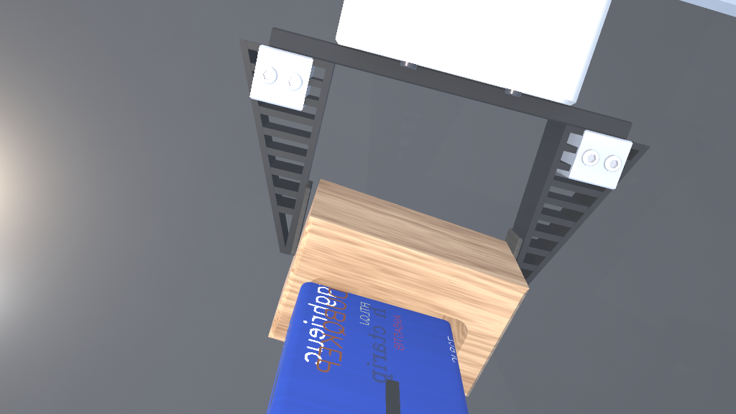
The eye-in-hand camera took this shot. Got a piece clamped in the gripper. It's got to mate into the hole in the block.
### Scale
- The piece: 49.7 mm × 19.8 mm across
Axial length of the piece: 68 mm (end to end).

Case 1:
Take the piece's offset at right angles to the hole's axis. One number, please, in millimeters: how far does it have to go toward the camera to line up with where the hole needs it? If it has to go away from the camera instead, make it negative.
-3.9 mm

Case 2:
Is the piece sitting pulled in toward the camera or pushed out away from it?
Pulled in toward the camera, 3.9 mm.

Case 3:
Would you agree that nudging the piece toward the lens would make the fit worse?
Yes

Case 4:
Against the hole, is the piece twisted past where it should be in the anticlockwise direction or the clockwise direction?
anticlockwise

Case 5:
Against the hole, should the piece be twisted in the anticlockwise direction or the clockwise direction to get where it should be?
clockwise

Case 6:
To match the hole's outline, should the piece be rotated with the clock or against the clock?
with

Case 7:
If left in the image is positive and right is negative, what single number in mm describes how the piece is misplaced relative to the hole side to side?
+3.4 mm

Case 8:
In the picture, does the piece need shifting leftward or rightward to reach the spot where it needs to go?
It needs shifting rightward.

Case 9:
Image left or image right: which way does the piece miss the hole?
Image left
